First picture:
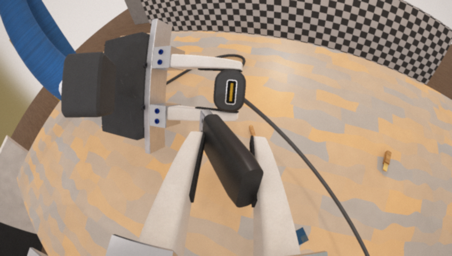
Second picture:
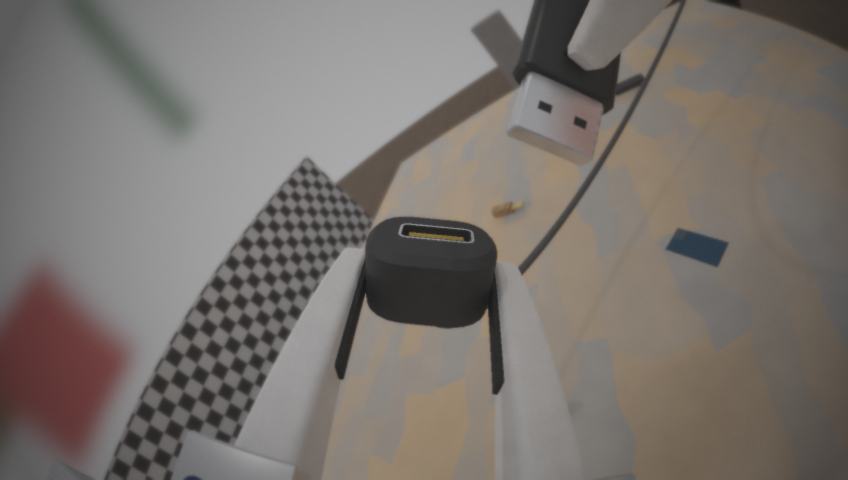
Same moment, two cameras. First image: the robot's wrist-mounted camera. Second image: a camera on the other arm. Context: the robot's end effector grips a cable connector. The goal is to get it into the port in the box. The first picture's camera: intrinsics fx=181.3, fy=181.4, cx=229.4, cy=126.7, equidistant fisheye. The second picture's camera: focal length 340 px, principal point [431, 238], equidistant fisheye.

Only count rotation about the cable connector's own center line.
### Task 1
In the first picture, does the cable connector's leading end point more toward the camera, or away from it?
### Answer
Away
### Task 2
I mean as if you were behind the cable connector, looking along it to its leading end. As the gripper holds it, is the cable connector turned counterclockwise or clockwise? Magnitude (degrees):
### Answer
Clockwise, 4°
